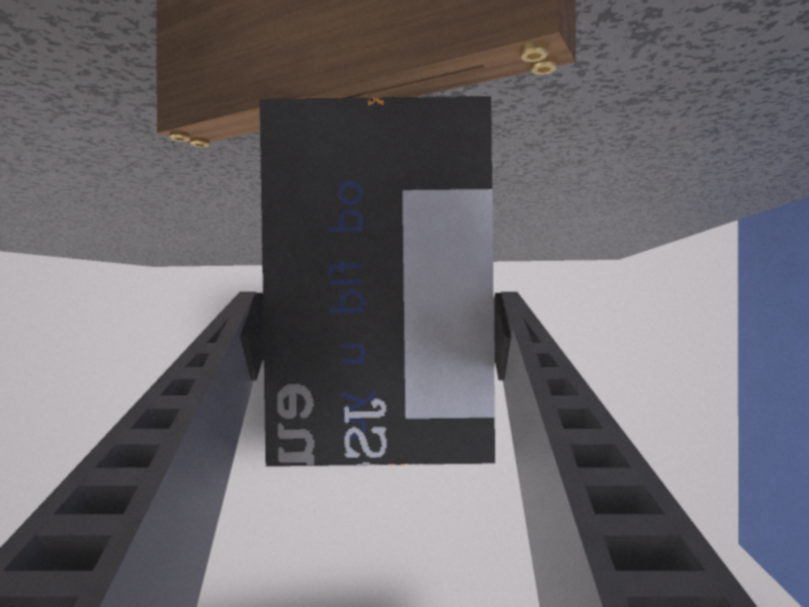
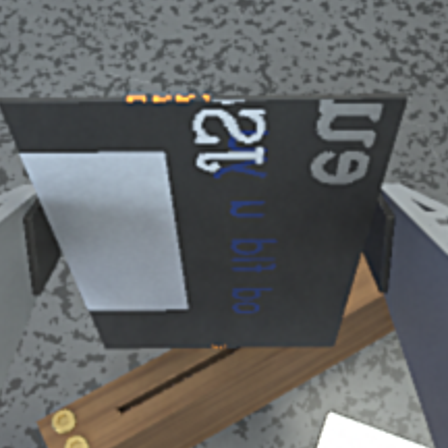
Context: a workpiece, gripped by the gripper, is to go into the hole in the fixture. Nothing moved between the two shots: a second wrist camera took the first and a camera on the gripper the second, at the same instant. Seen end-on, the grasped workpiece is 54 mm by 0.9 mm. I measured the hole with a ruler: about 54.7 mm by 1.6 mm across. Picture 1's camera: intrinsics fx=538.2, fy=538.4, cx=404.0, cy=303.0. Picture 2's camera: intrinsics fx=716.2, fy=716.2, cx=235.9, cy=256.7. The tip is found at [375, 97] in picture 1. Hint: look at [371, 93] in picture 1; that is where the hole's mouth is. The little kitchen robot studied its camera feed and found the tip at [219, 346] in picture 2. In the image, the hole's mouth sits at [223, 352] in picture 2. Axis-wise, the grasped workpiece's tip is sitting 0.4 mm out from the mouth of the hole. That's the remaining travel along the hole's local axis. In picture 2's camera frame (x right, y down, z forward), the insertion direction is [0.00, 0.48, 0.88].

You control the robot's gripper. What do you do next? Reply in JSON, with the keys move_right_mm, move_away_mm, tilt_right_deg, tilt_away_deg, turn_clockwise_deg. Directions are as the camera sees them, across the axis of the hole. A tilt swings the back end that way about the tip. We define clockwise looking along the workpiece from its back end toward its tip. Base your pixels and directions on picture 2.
{"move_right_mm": 0.8, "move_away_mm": -1.4, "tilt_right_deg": 1, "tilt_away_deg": -1, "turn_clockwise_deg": -30}

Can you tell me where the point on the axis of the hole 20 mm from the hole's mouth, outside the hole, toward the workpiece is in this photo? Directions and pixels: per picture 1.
[371, 180]

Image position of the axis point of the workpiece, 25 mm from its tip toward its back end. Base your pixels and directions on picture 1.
[376, 205]

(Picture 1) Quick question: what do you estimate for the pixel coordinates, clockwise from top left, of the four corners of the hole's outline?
[282, 113], [478, 66], [481, 69], [286, 115]

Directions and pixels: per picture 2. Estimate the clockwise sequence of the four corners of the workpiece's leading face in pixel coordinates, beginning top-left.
[111, 346], [328, 343], [328, 347], [111, 349]

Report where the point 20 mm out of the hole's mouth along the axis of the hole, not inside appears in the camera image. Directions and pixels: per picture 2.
[222, 318]

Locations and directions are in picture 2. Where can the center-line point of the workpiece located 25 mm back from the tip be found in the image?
[216, 300]

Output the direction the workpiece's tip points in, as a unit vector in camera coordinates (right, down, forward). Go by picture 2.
[0.01, 0.49, 0.87]

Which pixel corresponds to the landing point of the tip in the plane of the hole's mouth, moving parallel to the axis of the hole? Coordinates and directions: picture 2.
[219, 347]

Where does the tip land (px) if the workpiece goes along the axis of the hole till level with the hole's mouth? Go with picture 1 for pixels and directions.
[375, 96]

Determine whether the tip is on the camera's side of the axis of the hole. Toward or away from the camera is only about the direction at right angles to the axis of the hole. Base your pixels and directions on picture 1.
No

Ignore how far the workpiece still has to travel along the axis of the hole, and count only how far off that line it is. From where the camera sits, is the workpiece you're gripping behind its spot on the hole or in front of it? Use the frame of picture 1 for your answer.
Behind

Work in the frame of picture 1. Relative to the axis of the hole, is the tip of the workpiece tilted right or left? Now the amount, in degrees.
0.6° left
